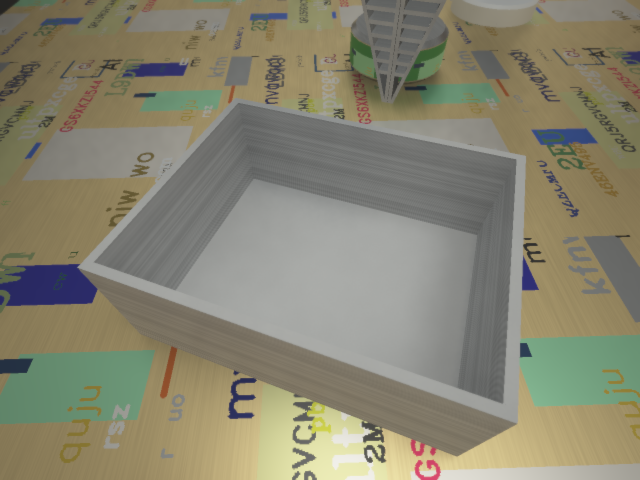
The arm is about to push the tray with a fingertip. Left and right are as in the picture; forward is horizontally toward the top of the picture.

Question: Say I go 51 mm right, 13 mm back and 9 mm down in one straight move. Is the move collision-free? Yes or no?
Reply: Yes
